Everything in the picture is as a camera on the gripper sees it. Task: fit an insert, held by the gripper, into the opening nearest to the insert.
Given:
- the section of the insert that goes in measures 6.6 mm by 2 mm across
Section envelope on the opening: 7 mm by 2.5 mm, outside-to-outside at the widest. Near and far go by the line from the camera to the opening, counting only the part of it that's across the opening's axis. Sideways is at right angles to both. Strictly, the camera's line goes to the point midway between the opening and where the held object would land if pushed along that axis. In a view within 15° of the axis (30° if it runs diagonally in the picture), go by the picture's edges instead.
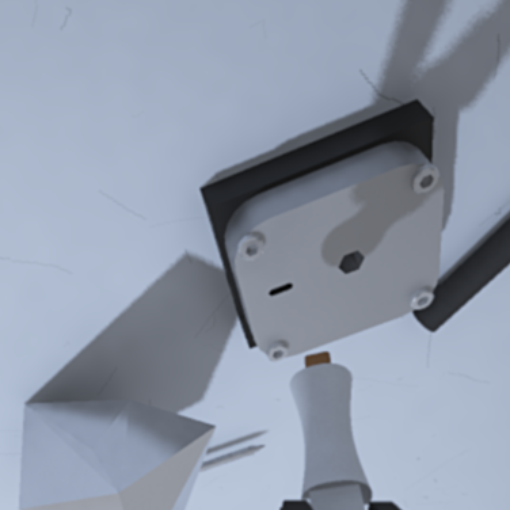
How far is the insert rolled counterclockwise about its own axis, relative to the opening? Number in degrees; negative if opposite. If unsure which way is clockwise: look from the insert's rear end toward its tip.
+1

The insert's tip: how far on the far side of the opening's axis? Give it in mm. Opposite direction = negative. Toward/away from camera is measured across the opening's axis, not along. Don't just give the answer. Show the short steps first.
Tip at x=316, y=355, opening at x=280, y=289
Gap along the axis ≈ 26.5 mm
Pushed straight in, it lands at x=286, y=291
Its miss has a component of 4.4 px away from the camera
Scale that way ≈ 2.65 px/mm
Offset = 4.4 / 2.65 = 1.7 mm
So: +1.7

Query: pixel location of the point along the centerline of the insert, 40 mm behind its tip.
x=334, y=486

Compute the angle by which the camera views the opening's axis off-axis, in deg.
43°

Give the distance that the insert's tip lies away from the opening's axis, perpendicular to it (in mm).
2.1 mm
